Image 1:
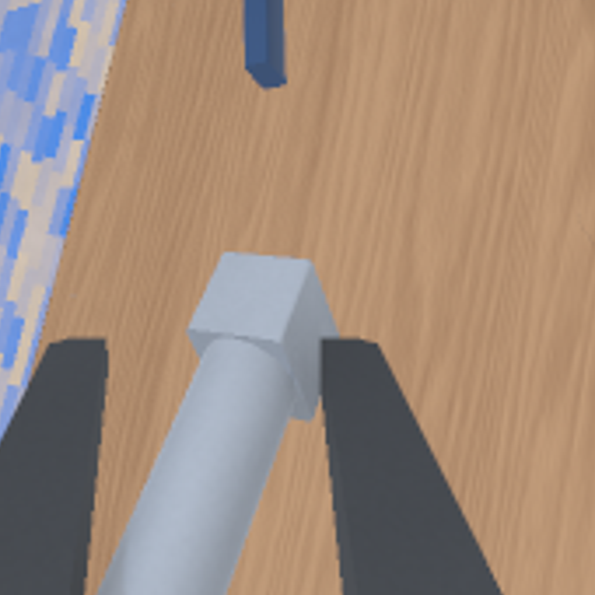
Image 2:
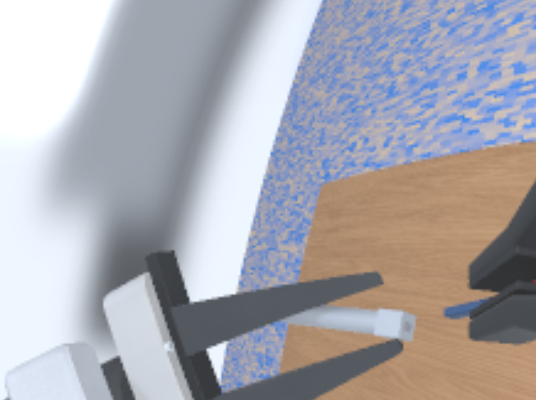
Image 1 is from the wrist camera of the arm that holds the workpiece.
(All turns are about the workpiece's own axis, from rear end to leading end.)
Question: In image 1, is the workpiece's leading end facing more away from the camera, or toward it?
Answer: Away
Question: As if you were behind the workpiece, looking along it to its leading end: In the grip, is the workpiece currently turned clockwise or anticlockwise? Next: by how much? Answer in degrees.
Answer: 19° anticlockwise
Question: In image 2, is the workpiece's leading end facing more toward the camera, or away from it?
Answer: Toward
